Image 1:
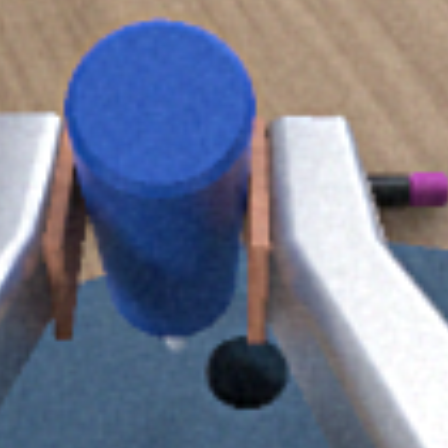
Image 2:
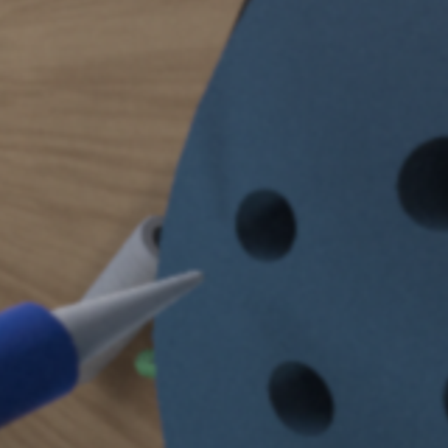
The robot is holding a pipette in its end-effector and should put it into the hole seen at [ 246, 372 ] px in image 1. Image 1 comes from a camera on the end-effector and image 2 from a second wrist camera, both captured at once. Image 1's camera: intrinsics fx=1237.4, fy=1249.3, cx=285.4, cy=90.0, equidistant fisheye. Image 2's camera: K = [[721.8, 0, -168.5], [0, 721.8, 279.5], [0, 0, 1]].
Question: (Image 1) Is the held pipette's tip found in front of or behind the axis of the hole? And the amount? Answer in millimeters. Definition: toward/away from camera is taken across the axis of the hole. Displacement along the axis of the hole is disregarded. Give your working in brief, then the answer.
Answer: Image 1: leading end at (177, 344), hole at (246, 372)
Image 2: leading end at (198, 277), hole at (264, 225)
Let g be the gap along the axis, d the offset away from image 1's camera, and s the offset to the right in image 1
s ≈ -11.7 mm
In image 1 it looks 3.9 mm out along the axis: 0.46 g + 0.89 d + 0.05 s = 3.9
In image 2 it looks 12.3 mm out along the axis: 0.71 g + 0.52 d - 0.48 s = 12.3
Solving: g = 9.2 mm, d = 0.3 mm
Final answer: behind, 0.3 mm

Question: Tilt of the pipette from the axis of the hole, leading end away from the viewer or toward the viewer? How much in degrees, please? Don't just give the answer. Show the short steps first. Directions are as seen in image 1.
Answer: Leading end at (177, 344)
50 mm back along its center line: (170, 259)
If it were straight, that would be at (167, 161)
The difference has a component of 88.8 px toward the viewer
At about 6.45 px/mm, that's 88.8 / 6.45 = 13.8 mm
Its tail end leans asin(13.8 / 50) = 16° that way, so its leading end points away from the viewer
Final answer: away, 16°
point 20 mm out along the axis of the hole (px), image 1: (249, 314)
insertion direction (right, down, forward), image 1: [-0.05, 0.64, 0.76]
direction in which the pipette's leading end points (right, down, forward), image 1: [-0.07, 0.41, 0.91]
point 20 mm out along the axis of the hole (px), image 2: (174, 238)
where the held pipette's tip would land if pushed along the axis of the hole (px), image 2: (236, 271)
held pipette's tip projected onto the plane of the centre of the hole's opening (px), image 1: (178, 369)
